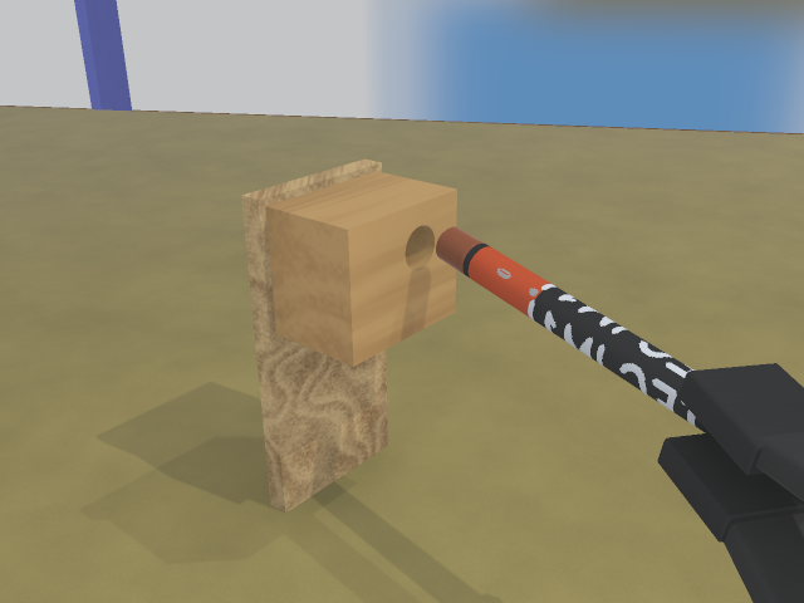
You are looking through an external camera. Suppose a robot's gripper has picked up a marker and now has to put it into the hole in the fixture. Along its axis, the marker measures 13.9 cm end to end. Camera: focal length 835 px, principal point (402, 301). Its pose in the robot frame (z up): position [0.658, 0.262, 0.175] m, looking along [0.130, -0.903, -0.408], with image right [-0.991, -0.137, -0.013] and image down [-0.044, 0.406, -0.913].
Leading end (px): (447, 242)
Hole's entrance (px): (420, 247)
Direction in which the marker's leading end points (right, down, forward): [-0.61, -0.45, 0.65]
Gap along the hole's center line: 9.6 mm
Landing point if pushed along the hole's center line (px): (424, 235)
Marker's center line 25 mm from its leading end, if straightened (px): (513, 259)
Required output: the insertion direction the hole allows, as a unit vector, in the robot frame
[0.84, -0.54, 0.00]
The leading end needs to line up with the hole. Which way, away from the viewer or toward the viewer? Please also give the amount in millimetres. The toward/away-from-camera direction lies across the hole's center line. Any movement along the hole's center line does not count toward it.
0.4 mm toward
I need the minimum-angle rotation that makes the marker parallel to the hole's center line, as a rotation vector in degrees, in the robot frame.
[5, 8, 11]
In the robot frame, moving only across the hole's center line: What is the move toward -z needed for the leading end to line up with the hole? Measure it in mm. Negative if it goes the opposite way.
3.6
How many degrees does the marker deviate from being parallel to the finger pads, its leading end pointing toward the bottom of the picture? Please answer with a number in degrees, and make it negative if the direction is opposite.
0
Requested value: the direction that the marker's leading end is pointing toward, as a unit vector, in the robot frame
[0.71, -0.69, 0.16]
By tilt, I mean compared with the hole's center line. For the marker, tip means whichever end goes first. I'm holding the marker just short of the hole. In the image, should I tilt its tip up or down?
Down
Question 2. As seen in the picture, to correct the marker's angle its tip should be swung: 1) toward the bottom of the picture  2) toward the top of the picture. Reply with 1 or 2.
1
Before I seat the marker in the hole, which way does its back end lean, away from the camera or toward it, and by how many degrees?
Toward the camera, by 7 degrees.
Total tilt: 15°
